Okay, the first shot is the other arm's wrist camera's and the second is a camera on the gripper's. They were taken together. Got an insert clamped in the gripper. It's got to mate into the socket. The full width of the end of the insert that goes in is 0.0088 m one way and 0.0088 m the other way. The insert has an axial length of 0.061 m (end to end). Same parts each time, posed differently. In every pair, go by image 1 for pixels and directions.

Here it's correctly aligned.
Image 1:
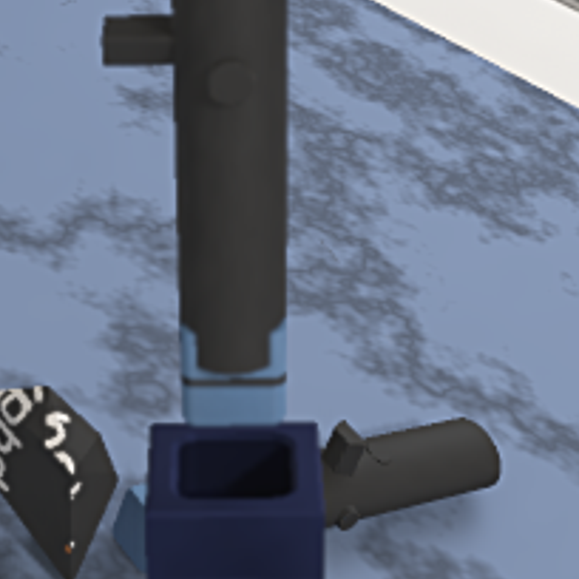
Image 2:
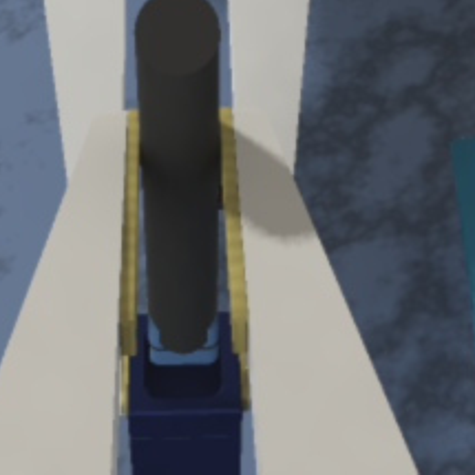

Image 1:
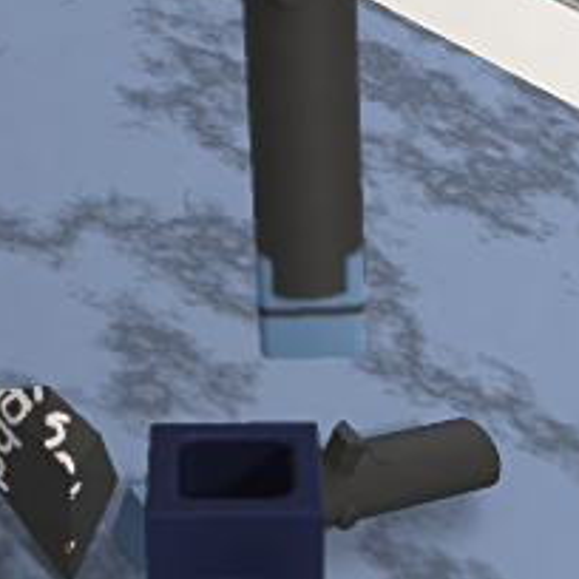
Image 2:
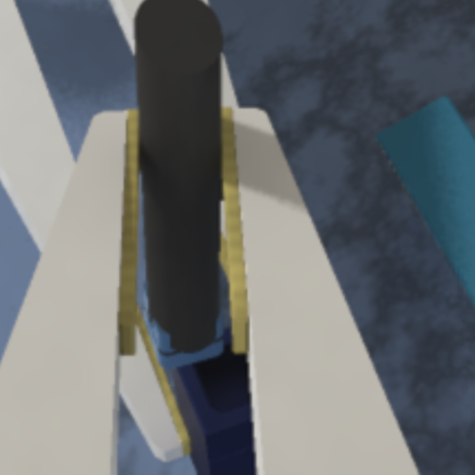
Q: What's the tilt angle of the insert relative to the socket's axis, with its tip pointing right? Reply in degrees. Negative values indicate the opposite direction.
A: 3

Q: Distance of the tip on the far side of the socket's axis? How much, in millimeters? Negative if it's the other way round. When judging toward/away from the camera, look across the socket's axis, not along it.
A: 0

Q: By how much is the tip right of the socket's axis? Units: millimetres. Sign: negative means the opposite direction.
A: 7

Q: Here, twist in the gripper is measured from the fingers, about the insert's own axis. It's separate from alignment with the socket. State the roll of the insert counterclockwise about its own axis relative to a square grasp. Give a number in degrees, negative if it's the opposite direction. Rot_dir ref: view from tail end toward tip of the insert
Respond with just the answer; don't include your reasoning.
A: 16

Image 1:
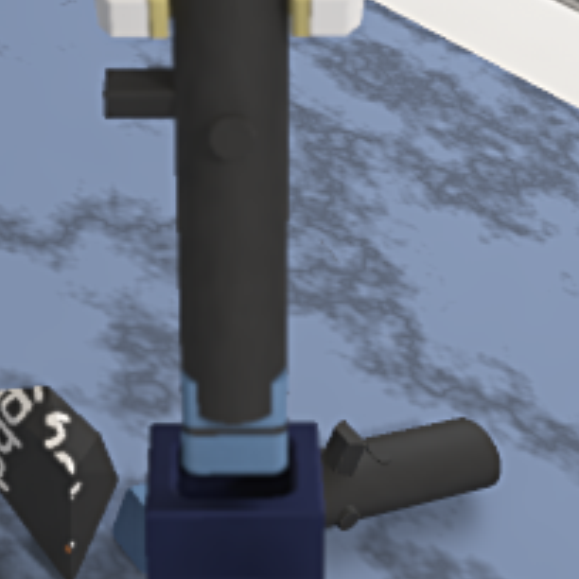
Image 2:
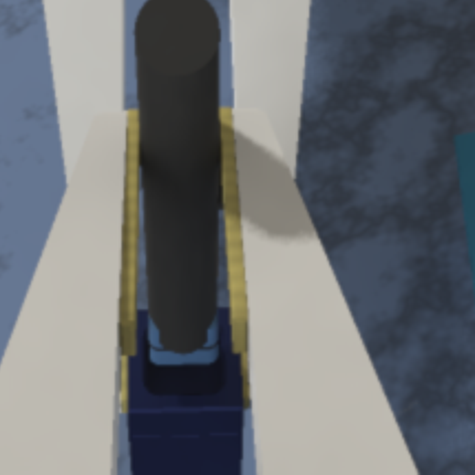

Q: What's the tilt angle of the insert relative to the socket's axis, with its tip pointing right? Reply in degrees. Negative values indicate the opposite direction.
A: 0

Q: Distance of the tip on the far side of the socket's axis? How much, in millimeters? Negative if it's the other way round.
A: -2

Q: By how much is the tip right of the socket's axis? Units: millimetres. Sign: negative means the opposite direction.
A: 0

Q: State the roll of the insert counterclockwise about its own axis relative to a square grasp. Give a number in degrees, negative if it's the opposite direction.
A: 0
